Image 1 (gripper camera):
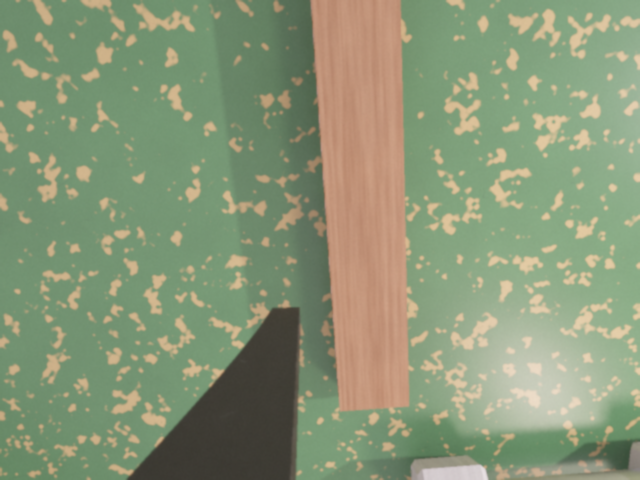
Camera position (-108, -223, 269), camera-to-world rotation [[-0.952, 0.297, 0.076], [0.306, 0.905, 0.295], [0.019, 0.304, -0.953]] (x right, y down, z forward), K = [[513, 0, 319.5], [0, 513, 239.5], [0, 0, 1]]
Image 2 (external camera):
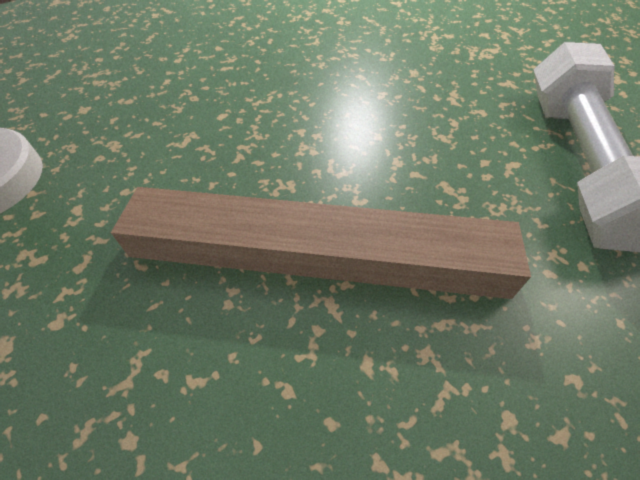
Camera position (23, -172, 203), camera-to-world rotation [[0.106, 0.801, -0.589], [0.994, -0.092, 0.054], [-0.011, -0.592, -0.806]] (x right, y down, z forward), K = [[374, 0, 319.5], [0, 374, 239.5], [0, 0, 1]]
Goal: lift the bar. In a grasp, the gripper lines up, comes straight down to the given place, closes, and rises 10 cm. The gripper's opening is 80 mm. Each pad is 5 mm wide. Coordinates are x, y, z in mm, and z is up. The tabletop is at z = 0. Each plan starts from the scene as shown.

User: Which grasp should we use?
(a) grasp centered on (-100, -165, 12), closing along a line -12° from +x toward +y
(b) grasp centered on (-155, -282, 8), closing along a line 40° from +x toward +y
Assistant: (a)

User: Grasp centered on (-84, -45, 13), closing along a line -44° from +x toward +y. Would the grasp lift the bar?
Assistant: No

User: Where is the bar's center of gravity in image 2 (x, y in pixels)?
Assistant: (315, 240)

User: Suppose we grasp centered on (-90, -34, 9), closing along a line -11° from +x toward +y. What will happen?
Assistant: The fingers miss it, and close on air.

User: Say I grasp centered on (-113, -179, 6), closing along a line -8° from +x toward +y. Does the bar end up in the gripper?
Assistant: Yes

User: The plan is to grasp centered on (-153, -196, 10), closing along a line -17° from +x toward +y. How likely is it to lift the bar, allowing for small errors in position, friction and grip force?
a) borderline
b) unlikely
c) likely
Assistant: b

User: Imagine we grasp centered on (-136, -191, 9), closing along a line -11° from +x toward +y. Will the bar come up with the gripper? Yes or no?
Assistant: Yes

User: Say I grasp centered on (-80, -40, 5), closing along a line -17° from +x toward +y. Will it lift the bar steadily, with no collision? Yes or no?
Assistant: No
